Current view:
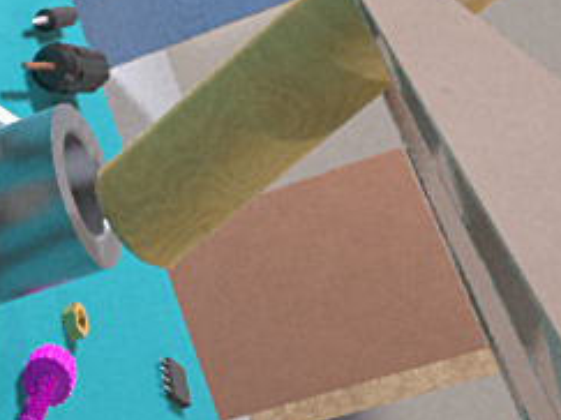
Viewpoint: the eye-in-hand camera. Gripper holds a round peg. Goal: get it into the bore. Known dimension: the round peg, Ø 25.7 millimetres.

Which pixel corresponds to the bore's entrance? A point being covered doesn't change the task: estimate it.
(87, 182)

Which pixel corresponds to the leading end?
(129, 221)

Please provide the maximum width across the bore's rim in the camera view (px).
108 px

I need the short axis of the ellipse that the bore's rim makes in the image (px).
33 px

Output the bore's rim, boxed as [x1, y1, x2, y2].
[65, 131, 109, 235]

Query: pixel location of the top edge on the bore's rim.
(73, 131)

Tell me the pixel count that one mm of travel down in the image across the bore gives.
4.2

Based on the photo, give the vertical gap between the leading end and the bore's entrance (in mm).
11.2 mm

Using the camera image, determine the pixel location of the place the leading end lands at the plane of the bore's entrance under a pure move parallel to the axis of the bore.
(84, 236)

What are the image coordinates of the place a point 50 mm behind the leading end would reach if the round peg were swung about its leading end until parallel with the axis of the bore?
(345, 148)

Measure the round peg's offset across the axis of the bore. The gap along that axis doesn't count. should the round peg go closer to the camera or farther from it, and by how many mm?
farther from the camera, 13.2 mm

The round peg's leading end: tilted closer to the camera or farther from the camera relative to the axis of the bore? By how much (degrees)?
Farther, 7°

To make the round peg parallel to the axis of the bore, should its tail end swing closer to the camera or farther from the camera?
Farther

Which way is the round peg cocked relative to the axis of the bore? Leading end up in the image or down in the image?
Down

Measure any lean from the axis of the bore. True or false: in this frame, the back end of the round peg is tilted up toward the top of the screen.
True
